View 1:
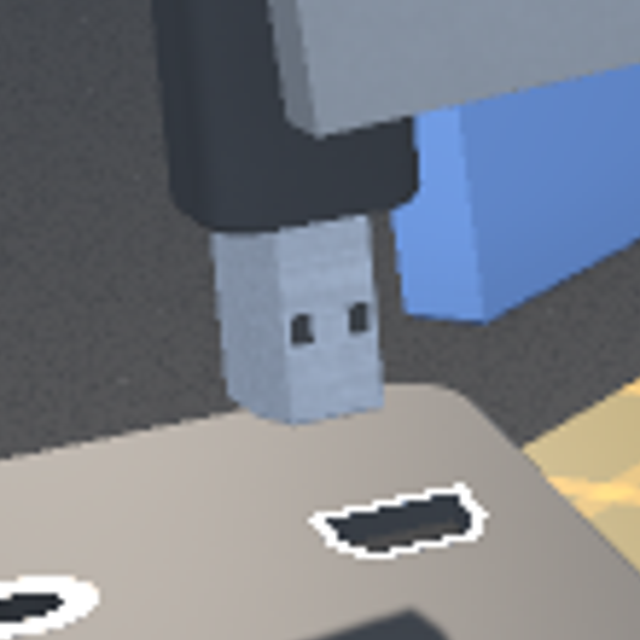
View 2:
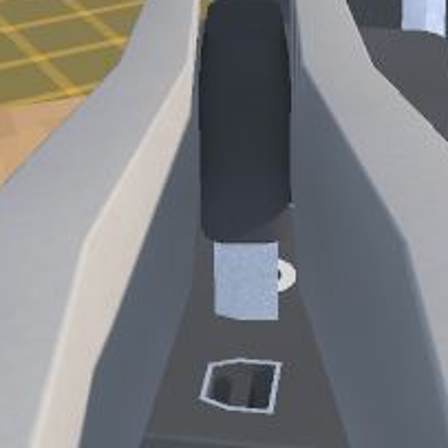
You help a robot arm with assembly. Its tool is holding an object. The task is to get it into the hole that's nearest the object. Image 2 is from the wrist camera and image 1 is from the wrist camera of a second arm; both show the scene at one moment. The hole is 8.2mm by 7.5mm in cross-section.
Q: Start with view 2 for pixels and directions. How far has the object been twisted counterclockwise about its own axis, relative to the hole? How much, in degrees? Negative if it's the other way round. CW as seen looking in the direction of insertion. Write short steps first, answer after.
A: Across its leading end, its midline runs from (215, 300) to (277, 299)
Matched to the hole, that would run from (216, 297) to (276, 302)
So it's rolled about 8° counterclockwise
Answer: 8
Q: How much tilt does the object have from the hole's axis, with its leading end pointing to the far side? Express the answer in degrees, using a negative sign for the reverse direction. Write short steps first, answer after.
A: Leading end at (246, 300)
30 mm back along its center line: (244, 73)
If it were straight, that would be at (245, 68)
The difference has a component of 5.3 px to the near side
At about 3.71 px/mm, that's 5.3 / 3.71 = 1.4 mm
Its top leans asin(1.4 / 30) = 3° that way, so its leading end points to the far side
Answer: 3
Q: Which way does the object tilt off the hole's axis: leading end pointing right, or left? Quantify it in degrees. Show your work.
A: Leading end at (246, 300)
30 mm back along its center line: (244, 73)
If it were straight, that would be at (245, 68)
The difference has a component of 1.4 px left
At about 8.95 px/mm, that's 1.4 / 8.95 = 0.2 mm
Its top leans asin(0.2 / 30) = 0° that way
Answer: 0 deg
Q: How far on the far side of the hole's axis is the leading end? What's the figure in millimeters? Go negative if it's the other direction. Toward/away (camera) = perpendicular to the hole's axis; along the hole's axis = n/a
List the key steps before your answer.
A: View 2: leading end at (246, 300), hole at (240, 384)
View 1: leading end at (314, 402), hole at (404, 525)
Let g be the gap along the axis, d the offset away from view 2's camera, and s the offset to the right in view 2
s ≈ 0.7 mm
In view 2 it looks 9.4 mm out along the axis: 0.8 g + 0.61 d = 9.4
In view 1 it looks -4.2 mm across the axis (right is positive): -0.94 d - 0.35 s = -4.2
Solving: g = 8.5 mm, d = 4.2 mm
Answer: 4.2
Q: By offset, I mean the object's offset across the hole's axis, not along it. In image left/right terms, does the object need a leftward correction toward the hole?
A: Yes
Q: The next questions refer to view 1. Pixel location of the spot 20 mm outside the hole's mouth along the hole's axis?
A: (361, 201)
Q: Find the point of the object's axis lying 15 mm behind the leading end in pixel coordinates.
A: (291, 152)
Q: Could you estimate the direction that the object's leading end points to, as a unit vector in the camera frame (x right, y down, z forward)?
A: [0.05, 0.94, 0.35]
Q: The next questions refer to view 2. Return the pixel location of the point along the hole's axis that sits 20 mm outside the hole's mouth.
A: (239, 234)
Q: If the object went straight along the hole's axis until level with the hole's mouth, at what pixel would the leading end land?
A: (246, 361)
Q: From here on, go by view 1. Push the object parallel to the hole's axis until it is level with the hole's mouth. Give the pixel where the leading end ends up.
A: (334, 539)
